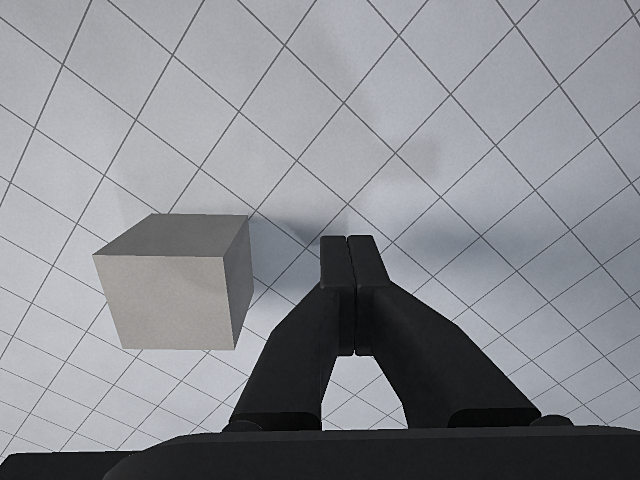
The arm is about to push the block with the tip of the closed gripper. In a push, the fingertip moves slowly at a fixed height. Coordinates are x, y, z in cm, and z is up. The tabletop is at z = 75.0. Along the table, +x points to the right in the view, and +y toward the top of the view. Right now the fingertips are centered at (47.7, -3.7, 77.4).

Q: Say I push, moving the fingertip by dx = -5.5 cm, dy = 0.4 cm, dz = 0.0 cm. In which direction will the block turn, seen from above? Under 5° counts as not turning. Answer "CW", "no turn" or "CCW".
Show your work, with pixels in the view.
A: The push goes from (346, 266) to (172, 256).
In the view, it goes mostly left.
The center of mass is at (190, 276). Projected to the push's height, it's at (182, 287).
The push's line passes above the center of mass.
Pushing left, above the center of mass, turns it counterclockwise.
Answer: CCW
